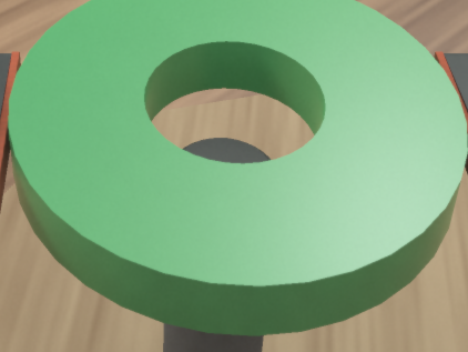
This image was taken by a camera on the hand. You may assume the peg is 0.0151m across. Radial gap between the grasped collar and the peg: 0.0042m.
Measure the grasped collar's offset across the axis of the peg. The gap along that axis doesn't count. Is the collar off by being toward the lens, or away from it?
Away from the lens, 4 mm.
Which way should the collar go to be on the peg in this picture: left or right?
left
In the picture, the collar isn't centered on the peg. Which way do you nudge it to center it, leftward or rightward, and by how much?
Leftward, 1 mm
